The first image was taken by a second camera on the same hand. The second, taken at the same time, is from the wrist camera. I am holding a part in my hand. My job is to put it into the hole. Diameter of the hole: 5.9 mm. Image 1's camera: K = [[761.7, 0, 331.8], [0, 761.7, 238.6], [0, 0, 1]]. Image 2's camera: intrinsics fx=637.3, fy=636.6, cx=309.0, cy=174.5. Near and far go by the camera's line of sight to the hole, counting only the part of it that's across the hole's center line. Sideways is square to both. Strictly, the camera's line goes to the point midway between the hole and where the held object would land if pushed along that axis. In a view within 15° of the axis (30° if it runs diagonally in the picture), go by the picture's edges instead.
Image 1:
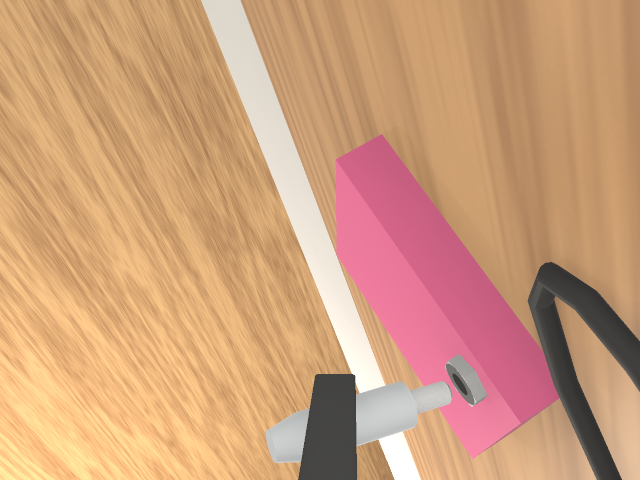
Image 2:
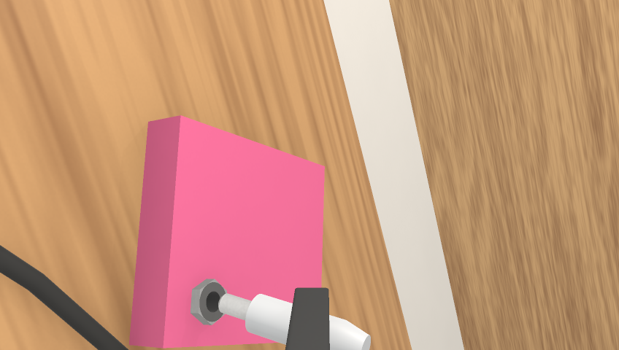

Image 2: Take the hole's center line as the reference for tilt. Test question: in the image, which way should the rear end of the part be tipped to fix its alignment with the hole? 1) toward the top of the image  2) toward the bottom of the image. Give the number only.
1
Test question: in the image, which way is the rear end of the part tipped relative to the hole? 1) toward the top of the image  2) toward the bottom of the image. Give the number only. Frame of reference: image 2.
2
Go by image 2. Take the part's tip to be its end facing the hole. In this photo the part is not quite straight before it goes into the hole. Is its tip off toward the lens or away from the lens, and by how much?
Toward the lens, 12.6°
